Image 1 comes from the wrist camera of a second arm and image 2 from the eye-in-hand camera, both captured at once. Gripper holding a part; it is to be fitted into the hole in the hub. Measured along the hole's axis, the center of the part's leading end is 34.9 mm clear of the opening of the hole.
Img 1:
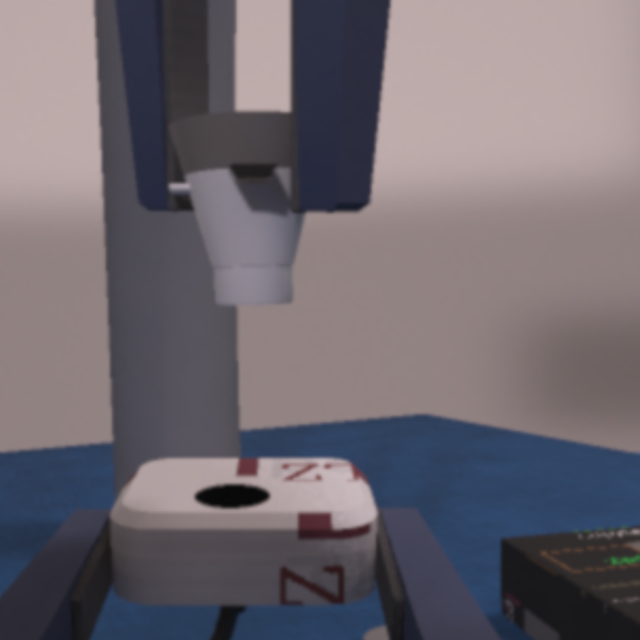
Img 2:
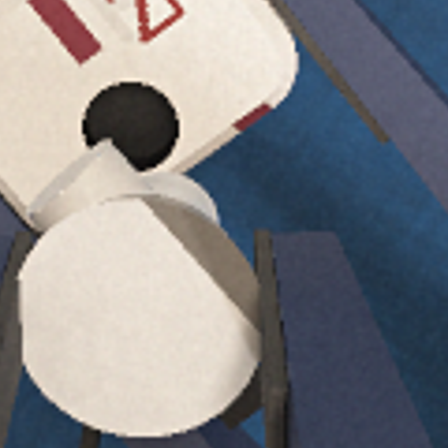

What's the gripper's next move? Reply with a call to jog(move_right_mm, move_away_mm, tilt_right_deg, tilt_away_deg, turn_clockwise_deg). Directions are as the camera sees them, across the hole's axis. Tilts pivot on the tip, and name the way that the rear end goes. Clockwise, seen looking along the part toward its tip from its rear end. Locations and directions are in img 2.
jog(-5.4, 0.5, 4, 2, 0)
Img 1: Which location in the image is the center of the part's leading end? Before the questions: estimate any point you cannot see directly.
(254, 303)
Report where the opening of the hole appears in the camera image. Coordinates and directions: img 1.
(232, 495)
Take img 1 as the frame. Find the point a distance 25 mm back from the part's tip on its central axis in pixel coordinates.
(249, 150)
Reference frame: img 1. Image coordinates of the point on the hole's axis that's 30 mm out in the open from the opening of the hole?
(230, 329)
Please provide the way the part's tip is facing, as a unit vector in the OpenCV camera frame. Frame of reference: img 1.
[0.03, 0.99, 0.13]
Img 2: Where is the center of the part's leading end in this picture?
(164, 222)
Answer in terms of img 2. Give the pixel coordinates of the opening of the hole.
(130, 127)
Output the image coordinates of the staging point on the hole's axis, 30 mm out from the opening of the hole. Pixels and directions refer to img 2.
(120, 207)
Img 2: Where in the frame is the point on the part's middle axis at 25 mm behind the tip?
(142, 305)
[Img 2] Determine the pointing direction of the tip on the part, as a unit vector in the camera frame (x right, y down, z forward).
[0.08, -0.22, 0.97]
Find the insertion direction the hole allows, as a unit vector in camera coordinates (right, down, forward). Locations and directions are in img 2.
[0.01, -0.27, 0.96]
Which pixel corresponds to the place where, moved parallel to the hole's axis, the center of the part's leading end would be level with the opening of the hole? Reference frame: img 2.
(169, 127)
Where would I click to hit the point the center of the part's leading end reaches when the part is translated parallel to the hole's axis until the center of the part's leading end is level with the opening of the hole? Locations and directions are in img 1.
(256, 501)
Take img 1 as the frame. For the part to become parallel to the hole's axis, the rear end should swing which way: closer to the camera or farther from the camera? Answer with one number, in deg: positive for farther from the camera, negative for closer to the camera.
-5
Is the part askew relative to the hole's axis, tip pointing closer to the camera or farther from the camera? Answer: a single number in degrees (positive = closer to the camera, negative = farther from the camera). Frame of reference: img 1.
+5
